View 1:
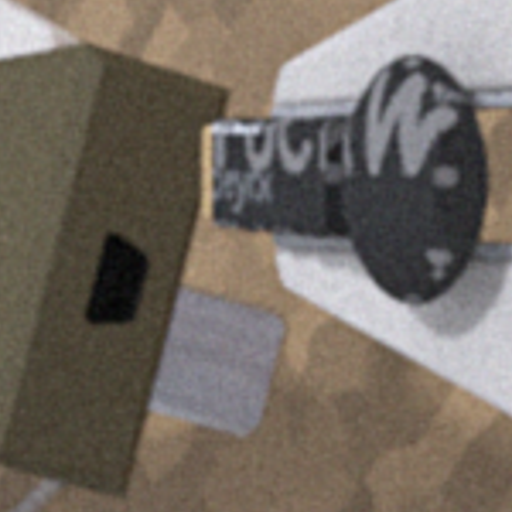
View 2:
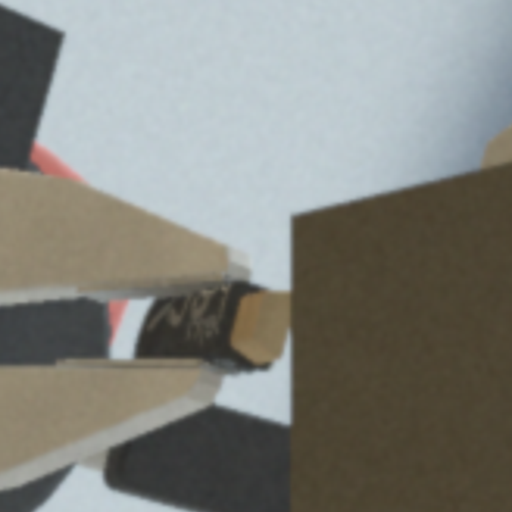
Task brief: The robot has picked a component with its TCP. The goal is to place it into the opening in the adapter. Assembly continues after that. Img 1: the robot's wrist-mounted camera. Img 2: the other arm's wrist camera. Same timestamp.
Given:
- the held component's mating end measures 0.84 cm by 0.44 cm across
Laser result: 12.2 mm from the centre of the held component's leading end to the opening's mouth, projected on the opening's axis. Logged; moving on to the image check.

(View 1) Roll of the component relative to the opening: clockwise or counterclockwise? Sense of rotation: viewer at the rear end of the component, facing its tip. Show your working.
Across its tip, its midline runs from [224, 217] to [224, 127]
Matched to the opening, that would run from [212, 215] to [236, 128]
So it's rolled about 16° counterclockwise
So: Counterclockwise

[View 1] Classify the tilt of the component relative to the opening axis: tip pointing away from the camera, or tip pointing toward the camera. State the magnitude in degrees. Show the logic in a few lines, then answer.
If it were straight, the component would be seen about 27° from end-on
It's seen about 24° from end-on
Its rear end leans 27 - 24 = 3° toward the camera, so its tip points away from the camera
So: Away, 3°

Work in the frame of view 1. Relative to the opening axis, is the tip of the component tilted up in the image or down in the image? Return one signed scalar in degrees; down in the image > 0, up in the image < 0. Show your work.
Tip at [224, 172]
30 mm back along its center line: [392, 179]
If it were straight, that would be at [413, 170]
The difference has a component of 10.2 px down in the image
At about 13.37 px/mm, that's 10.2 / 13.37 = 0.8 mm
Its rear end leans asin(0.8 / 30) = 2° that way, so its tip points up in the image
So: -2

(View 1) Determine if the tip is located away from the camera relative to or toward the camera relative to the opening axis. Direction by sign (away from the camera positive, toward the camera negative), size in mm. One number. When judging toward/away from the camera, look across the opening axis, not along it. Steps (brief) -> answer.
Tip at [224, 172], opening at [119, 282]
Gap along the axis ≈ 12.2 mm
Pushed straight in, it lands at [166, 172]
Its miss has a component of 40.7 px away from the camera
Scale that way ≈ 9.48 px/mm
Offset = 40.7 / 9.48 = 4.3 mm
So: 4.3
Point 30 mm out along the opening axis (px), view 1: [273, 303]
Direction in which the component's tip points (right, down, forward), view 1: [-0.18, 0.00, 0.98]
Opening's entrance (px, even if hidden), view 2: [342, 424]
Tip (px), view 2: [274, 320]
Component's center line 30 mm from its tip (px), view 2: [177, 341]
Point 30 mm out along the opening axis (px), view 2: [219, 422]
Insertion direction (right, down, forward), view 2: [0.33, 0.00, -0.94]
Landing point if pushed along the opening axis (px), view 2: [327, 314]

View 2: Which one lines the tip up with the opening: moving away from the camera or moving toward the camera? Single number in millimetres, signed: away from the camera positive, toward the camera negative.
1.2

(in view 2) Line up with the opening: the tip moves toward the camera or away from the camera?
Away

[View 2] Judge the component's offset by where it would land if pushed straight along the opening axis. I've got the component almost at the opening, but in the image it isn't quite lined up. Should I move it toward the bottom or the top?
bottom

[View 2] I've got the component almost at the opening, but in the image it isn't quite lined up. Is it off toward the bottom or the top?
top
